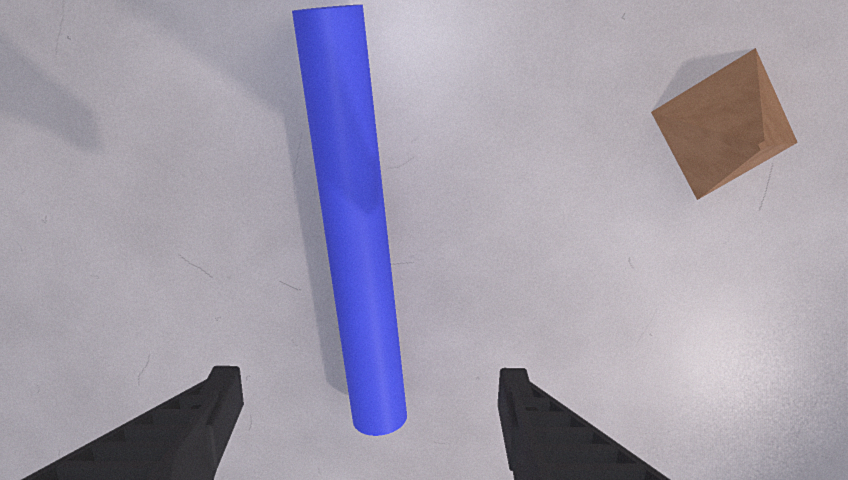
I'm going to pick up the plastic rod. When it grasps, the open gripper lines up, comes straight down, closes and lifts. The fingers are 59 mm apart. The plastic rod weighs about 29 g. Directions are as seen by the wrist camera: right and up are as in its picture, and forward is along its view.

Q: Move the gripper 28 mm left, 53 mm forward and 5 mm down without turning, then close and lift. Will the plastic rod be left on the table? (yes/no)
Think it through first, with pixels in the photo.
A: Open fingertips: (203, 360) and (391, 362)
Their height above the table: 10 mm
Way in: a finger hits the plastic rod at (391, 384).
Answer: yes

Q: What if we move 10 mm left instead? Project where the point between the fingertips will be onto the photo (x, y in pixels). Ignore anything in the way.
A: (328, 386)

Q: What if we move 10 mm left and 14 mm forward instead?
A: (336, 373)

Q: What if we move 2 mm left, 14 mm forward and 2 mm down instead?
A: (367, 383)

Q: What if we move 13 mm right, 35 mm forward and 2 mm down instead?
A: (426, 363)

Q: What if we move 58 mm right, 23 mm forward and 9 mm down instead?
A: (595, 399)

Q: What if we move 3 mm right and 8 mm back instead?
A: (380, 394)

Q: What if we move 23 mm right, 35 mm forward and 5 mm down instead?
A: (462, 373)

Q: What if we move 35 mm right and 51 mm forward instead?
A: (497, 348)
